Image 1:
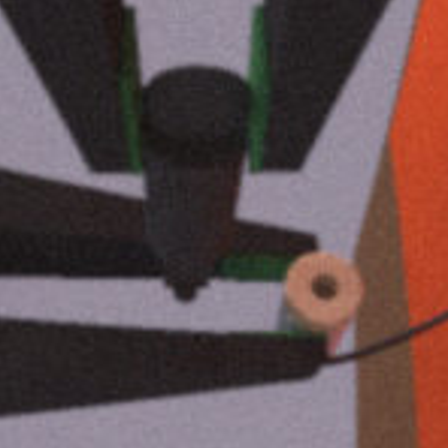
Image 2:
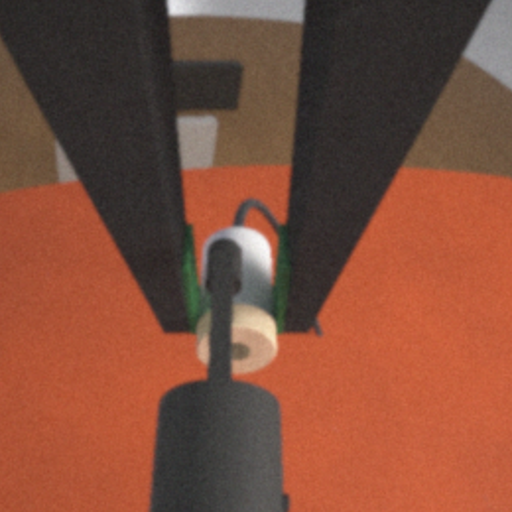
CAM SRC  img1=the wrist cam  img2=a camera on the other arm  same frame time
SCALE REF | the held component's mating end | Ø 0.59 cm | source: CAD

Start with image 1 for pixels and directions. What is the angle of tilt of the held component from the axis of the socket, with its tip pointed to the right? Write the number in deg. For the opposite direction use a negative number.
-2.5
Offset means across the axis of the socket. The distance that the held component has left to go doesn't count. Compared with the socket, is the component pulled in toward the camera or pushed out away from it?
Pulled in
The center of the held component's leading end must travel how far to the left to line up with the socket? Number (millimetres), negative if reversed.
-31
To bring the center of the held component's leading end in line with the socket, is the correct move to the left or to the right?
right
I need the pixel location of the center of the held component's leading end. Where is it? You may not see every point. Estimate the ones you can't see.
[185, 291]
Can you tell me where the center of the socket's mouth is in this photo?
[325, 286]
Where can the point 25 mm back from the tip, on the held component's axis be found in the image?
[188, 241]
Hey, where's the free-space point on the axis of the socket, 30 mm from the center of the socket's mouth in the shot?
[348, 224]
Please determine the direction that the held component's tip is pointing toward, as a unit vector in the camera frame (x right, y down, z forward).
[-0.03, 0.46, 0.89]
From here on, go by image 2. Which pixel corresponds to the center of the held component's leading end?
[224, 250]
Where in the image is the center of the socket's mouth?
[236, 351]
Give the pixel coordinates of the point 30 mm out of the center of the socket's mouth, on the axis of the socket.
[236, 478]
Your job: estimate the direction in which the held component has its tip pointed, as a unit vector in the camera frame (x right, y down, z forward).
[0.01, -0.85, 0.53]
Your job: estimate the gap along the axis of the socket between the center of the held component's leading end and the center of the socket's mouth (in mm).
3
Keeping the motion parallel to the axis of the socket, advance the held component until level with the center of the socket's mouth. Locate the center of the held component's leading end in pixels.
[225, 240]
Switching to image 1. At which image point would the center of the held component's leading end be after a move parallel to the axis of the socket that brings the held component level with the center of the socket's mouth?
[185, 296]
